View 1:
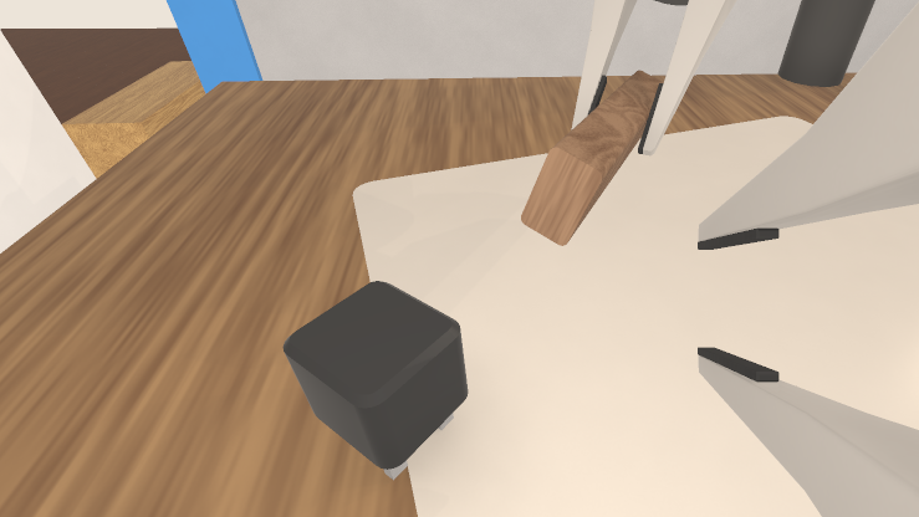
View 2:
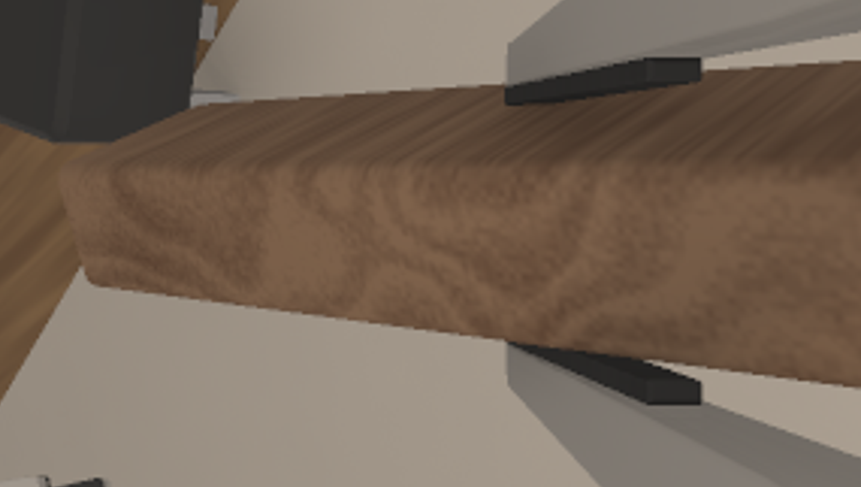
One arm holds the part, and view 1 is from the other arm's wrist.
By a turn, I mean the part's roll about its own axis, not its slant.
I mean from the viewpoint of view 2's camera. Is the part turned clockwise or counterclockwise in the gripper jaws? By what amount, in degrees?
counterclockwise, 19.7°
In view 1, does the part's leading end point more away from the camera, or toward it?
toward
